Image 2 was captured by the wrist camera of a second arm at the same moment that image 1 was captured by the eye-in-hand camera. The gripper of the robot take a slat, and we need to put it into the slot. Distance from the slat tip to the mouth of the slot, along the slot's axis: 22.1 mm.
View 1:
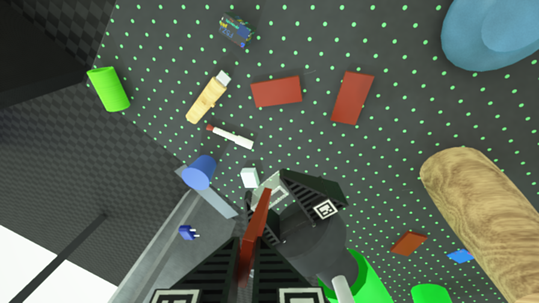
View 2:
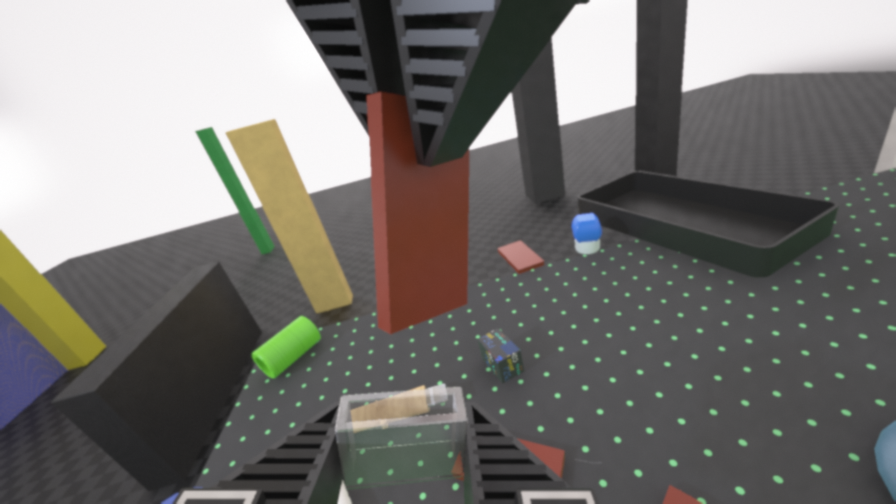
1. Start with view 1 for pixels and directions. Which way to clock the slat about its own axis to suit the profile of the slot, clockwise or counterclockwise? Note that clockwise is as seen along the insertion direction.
Clockwise
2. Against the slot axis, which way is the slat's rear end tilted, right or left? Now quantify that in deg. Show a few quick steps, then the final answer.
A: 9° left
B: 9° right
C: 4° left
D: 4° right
Leading end at (265, 205)
50 mm back along its center line: (247, 253)
If it were straight, that would be at (263, 267)
The difference has a component of 15.4 px left
At about 1.9 px/mm, that's 15.4 / 1.9 = 8.1 mm
Its rear end leans asin(8.1 / 50) = 9° that way, so its leading end points right
Answer: A
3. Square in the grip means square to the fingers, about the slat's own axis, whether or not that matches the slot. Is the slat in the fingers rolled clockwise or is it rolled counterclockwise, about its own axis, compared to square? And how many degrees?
Clockwise, 10°
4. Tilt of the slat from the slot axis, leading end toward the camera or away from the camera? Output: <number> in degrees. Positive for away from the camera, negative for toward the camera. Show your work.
Leading end at (265, 205)
50 mm back along its center line: (247, 253)
If it were straight, that would be at (263, 267)
The difference has a component of 10.7 px toward the camera
At about 1.3 px/mm, that's 10.7 / 1.3 = 8.2 mm
Its rear end leans asin(8.2 / 50) = 9° that way, so its leading end points away from the camera
Answer: 9
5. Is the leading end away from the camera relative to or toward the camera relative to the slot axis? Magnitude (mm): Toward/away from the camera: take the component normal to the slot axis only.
Toward, 14.0 mm
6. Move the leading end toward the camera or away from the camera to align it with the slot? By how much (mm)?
Away, 14.0 mm
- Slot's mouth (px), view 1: (269, 201)
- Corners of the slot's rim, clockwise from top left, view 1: (254, 208), (279, 189), (284, 194), (259, 213)
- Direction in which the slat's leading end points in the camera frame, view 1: [0.16, -0.26, 0.95]
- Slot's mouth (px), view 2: (402, 406)
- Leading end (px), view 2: (426, 315)
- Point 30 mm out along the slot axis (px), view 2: (399, 321)
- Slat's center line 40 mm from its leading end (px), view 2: (424, 173)
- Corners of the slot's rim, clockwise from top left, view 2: (349, 401), (453, 393), (456, 412), (346, 421)
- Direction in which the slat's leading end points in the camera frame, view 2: [0.00, 0.97, 0.23]
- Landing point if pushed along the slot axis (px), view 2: (426, 372)
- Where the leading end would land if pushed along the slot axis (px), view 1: (265, 188)
